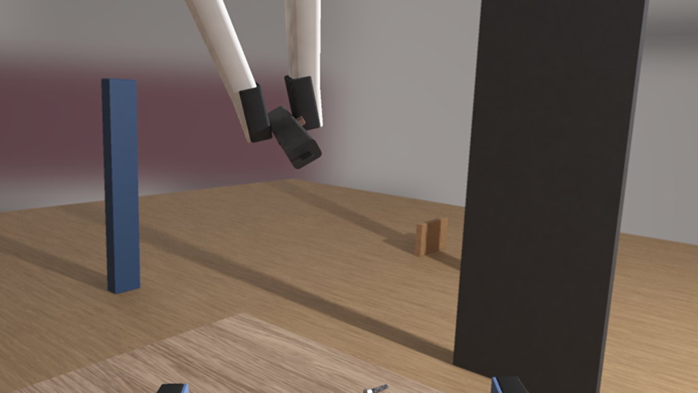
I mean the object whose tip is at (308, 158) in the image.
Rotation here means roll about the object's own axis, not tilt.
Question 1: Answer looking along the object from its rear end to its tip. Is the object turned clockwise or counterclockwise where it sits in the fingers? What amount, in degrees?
clockwise, 17.1 degrees
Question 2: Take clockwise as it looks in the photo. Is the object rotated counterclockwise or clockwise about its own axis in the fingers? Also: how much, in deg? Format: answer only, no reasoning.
counterclockwise, 17.1 degrees
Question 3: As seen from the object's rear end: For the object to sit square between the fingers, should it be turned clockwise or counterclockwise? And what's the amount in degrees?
counterclockwise, 17.1 degrees
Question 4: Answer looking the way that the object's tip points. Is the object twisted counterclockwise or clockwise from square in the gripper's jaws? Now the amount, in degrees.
clockwise, 17.1 degrees
